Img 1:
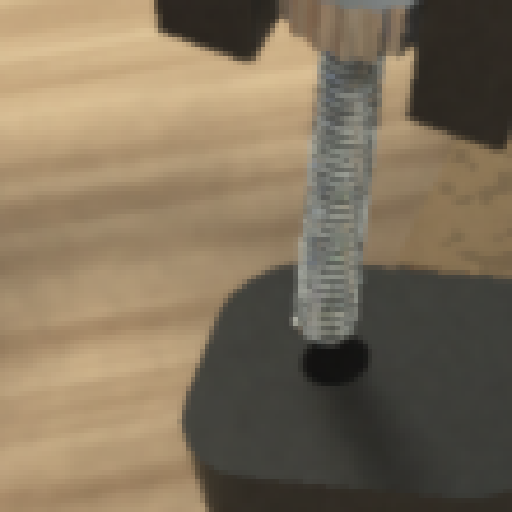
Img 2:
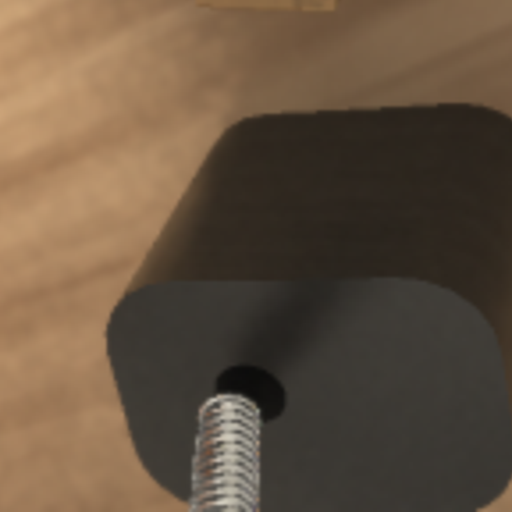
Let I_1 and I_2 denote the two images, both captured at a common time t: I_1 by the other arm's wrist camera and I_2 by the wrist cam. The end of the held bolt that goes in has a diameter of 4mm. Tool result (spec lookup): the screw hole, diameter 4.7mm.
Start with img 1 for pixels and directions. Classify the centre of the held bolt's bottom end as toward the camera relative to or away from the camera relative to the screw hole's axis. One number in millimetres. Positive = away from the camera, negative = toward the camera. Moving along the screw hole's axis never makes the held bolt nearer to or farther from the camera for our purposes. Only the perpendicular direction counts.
0.7
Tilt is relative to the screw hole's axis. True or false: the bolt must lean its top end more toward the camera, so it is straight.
False
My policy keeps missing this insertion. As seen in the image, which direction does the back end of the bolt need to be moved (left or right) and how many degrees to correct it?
Left, 12 degrees
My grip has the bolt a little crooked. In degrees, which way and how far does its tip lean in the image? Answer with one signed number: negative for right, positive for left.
12°
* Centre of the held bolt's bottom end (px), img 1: (324, 322)
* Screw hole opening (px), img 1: (335, 360)
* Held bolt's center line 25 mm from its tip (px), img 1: (352, 55)
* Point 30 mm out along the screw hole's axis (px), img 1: (251, 9)
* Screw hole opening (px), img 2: (250, 394)
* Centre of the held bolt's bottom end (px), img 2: (229, 416)
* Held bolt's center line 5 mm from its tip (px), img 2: (226, 466)
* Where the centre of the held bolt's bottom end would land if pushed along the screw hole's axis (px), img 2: (243, 387)
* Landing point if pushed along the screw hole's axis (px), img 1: (331, 353)
